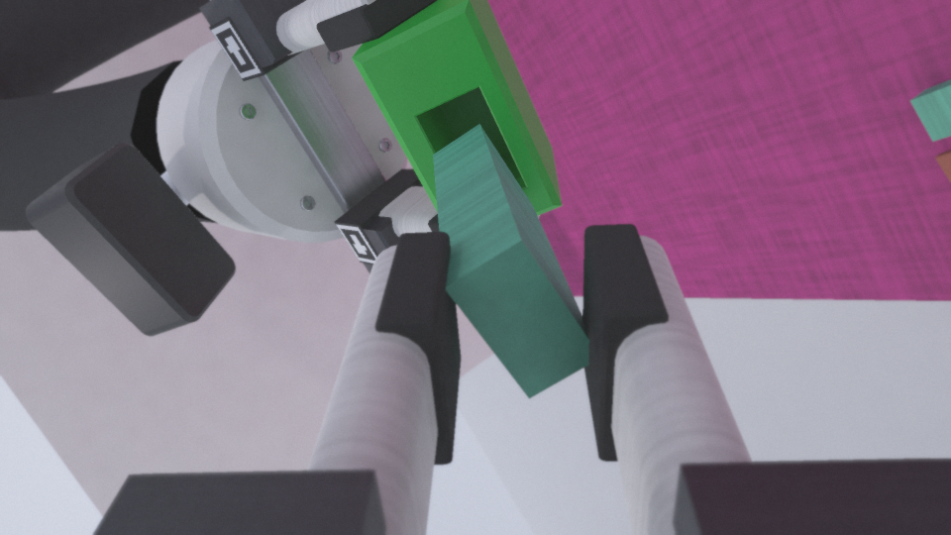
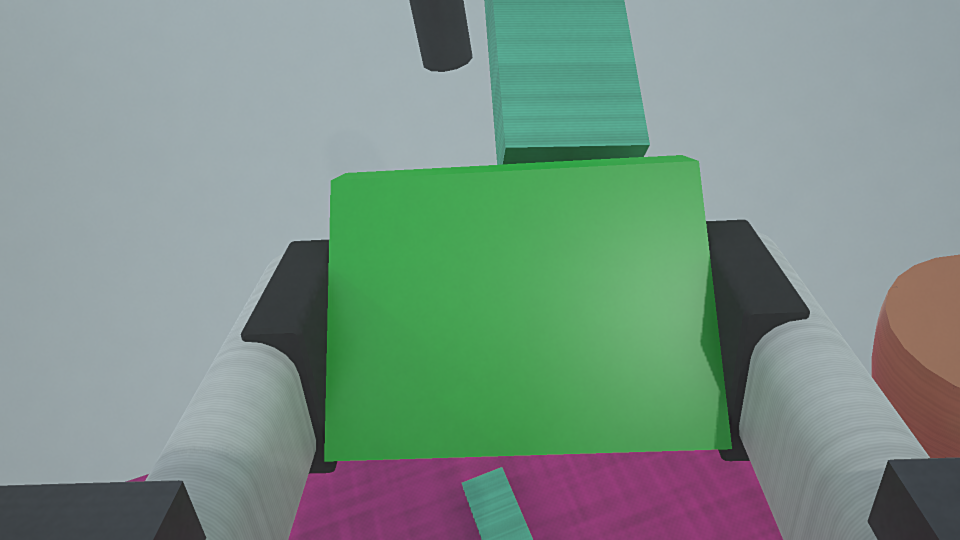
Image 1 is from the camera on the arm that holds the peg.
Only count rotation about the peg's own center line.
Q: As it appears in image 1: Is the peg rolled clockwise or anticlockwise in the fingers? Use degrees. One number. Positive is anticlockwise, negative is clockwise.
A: 29

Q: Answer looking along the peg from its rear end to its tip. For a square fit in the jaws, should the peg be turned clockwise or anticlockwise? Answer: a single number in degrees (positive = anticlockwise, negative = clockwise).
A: -29

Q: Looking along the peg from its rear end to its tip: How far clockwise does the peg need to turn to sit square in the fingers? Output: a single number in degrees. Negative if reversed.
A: 29

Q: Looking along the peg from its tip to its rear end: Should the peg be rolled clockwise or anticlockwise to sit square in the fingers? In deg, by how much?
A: anticlockwise, 29°
